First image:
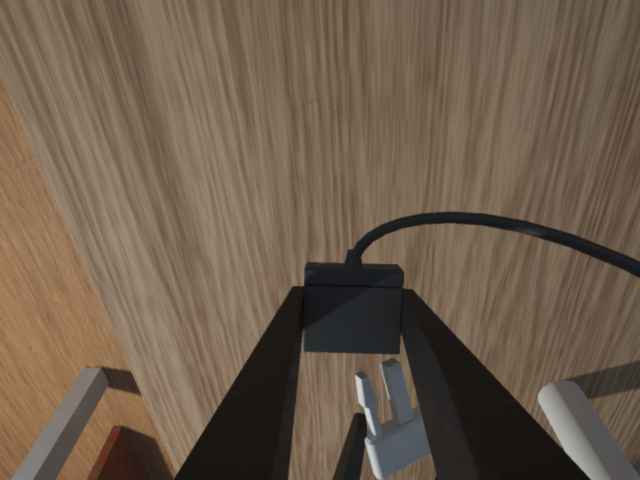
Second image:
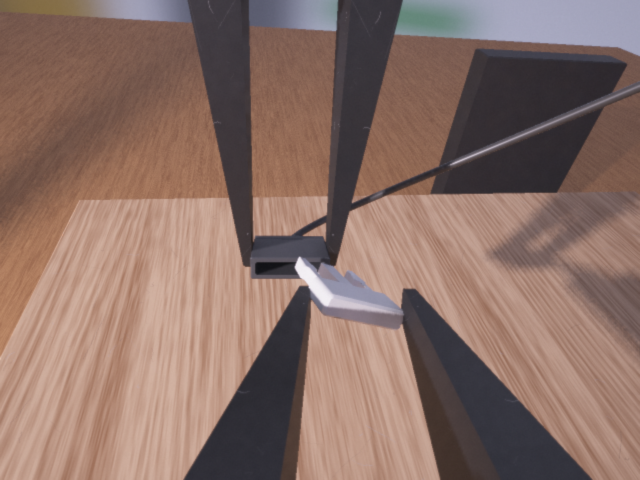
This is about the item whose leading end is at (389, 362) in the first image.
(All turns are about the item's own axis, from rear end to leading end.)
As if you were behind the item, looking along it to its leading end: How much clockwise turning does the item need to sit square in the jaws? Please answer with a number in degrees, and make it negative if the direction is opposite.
-23
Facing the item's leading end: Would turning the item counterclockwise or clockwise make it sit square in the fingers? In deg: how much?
Clockwise, 23°
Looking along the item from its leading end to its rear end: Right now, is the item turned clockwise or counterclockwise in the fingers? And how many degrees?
Counterclockwise, 23°
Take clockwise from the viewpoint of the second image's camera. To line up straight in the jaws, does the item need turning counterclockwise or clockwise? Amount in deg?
Counterclockwise, 23°
